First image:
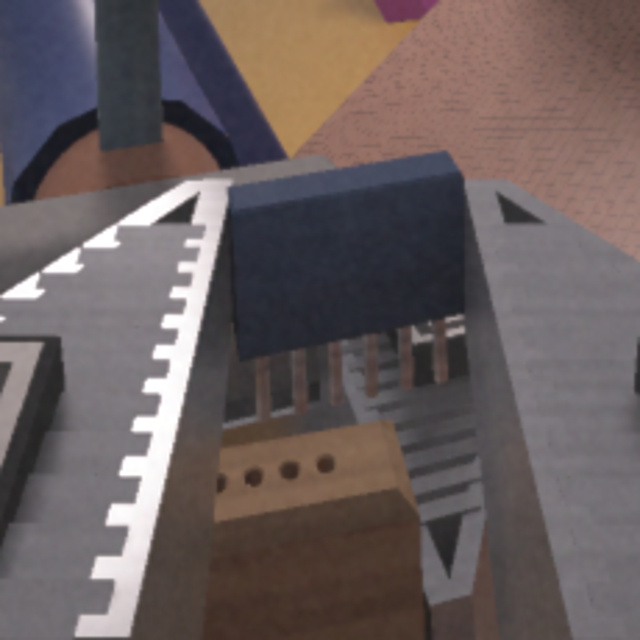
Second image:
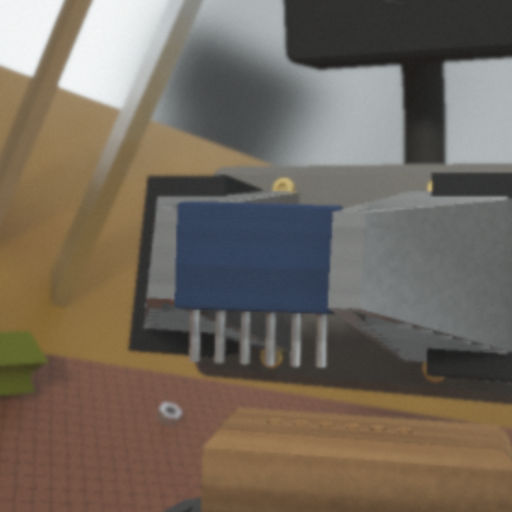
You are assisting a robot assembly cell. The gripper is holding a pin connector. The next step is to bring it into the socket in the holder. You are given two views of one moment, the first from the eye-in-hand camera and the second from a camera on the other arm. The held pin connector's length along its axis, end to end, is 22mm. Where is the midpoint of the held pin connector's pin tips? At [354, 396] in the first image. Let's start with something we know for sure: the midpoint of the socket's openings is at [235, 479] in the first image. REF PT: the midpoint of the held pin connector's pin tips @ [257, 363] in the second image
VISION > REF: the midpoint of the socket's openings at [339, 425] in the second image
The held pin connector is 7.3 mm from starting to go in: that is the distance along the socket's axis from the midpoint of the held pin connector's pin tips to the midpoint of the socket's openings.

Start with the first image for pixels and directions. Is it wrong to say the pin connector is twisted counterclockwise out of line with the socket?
No
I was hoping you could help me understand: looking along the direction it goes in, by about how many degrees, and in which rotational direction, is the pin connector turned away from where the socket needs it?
3.5° counterclockwise
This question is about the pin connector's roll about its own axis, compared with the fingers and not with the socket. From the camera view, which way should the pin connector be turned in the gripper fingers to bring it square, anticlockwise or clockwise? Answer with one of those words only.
clockwise
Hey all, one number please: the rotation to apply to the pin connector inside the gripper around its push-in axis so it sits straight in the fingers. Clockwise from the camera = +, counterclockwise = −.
13.8°
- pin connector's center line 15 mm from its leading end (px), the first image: [348, 248]
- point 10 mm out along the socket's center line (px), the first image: [230, 381]
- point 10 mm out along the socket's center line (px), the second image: [341, 350]
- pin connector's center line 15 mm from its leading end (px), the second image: [260, 253]
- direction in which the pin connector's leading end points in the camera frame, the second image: [-0.03, 1.00, 0.00]
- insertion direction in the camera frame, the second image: [-0.03, 1.00, 0.00]
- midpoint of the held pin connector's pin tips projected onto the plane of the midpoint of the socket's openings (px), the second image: [255, 416]
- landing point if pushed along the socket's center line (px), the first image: [357, 467]
